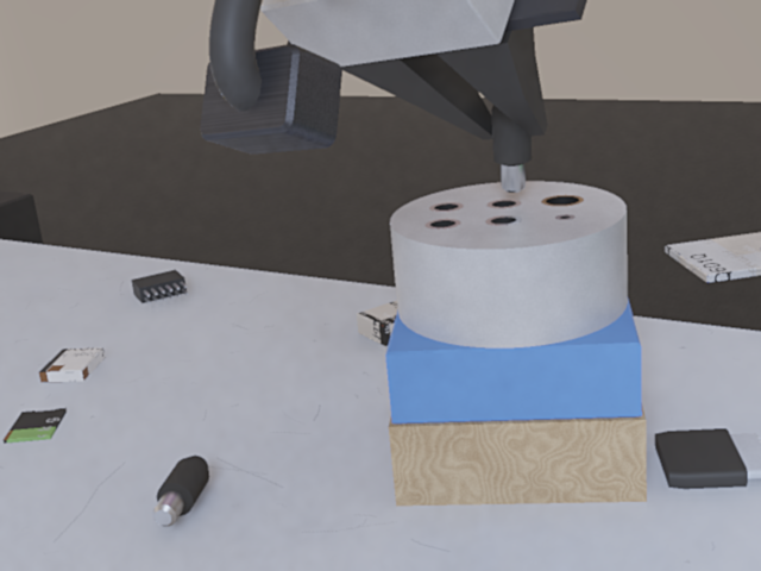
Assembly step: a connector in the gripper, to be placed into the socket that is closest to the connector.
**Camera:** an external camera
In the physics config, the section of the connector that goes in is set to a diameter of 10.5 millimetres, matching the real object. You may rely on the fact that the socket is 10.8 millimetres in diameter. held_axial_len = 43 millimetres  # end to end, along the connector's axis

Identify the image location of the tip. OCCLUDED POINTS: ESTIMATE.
[513, 190]
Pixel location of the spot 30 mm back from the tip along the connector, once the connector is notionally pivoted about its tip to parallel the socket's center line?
[510, 121]
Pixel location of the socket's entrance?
[504, 203]
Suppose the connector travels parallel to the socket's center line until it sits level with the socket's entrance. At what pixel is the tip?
[514, 201]
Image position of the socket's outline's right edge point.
[516, 203]
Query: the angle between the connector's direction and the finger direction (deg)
40°
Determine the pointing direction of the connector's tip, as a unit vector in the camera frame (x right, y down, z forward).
[0.09, 0.91, 0.41]
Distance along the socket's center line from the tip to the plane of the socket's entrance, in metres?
0.005 m
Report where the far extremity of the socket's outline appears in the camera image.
[503, 200]
